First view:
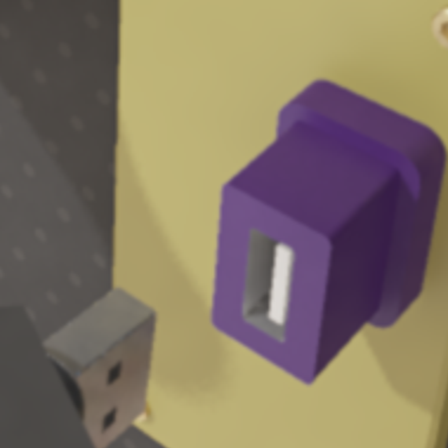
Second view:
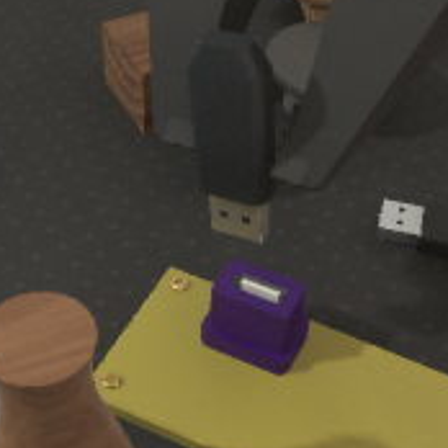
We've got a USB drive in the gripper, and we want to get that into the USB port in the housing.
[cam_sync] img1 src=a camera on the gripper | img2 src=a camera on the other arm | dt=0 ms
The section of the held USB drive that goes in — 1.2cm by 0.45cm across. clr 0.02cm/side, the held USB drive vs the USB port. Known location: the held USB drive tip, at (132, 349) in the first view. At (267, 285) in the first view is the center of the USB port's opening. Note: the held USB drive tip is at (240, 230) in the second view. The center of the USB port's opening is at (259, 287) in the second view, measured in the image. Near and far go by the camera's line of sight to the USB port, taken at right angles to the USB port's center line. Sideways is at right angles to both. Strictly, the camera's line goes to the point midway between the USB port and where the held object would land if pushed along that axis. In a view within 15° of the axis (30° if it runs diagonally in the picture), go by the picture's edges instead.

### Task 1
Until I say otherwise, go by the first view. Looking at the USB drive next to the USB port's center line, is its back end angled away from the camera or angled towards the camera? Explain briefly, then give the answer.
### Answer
If it were straight, the USB drive would be seen about 57° from end-on
It's seen about 53° from end-on
Its back end leans 57 - 53 = 4° towards the camera, so its tip points away from the camera
Answer: towards
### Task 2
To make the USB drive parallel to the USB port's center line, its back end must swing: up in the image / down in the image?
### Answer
down
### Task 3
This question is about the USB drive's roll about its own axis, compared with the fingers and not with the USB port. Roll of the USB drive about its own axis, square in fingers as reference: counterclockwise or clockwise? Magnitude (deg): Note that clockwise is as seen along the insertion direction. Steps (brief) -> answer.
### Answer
Across its tip, its midline runs from (113, 335) to (152, 362)
Square in the fingers, that would run from (113, 335) to (152, 362)
So it's rolled about 0°
Answer: 0 degrees
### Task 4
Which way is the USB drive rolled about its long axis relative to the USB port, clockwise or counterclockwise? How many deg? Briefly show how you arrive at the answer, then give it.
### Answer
Across its tip, its midline runs from (113, 335) to (152, 362)
Matched to the USB port, that would run from (113, 335) to (152, 362)
So it's rolled about 0°
Answer: 0 degrees
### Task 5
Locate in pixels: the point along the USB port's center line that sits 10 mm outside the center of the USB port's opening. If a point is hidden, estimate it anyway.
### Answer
(207, 344)
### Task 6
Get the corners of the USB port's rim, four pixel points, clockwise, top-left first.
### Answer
(250, 226), (294, 250), (283, 343), (241, 318)
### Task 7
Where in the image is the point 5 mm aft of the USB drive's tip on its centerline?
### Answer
(96, 378)
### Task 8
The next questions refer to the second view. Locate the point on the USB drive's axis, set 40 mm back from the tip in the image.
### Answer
(229, 77)
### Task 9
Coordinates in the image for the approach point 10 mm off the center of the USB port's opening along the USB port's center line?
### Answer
(261, 257)
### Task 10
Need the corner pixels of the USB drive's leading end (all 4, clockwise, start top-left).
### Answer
(220, 217), (269, 231), (261, 244), (211, 229)
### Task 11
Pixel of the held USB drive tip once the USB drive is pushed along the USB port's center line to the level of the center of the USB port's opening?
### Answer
(236, 287)
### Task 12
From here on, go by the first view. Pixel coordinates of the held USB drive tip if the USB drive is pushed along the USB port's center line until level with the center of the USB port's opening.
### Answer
(250, 239)
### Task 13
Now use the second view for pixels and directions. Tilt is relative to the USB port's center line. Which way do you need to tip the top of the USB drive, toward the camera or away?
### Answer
toward
